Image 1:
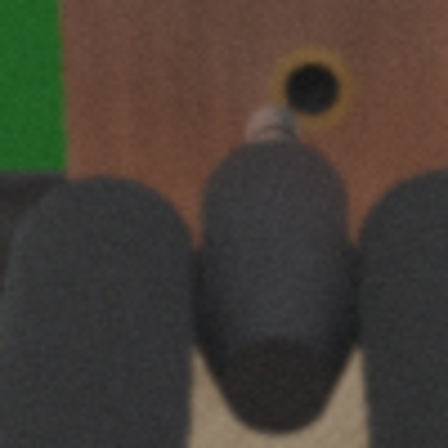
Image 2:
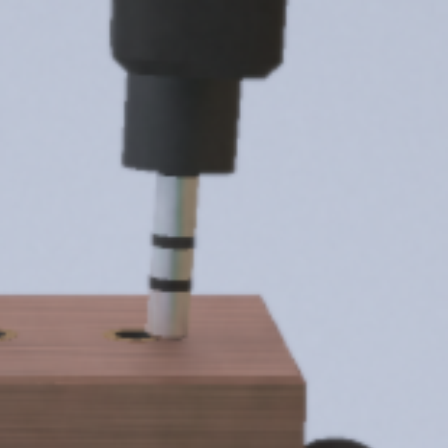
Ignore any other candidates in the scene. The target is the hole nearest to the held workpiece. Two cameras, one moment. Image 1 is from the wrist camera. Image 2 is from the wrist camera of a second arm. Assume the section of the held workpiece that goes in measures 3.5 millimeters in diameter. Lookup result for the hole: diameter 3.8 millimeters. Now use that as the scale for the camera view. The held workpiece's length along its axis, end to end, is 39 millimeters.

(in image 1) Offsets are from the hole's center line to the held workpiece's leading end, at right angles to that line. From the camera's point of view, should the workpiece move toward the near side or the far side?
Toward the near side.
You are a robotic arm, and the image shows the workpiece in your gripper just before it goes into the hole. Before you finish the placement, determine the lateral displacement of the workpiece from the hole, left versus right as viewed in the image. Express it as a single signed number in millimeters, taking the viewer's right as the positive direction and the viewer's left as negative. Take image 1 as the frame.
-3 mm
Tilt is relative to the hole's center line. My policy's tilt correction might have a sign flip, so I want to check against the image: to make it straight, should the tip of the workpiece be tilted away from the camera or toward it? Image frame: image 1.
The tip should be tilted away from the camera.
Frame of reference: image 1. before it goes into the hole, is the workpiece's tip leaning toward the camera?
yes
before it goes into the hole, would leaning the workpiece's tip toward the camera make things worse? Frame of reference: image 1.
yes
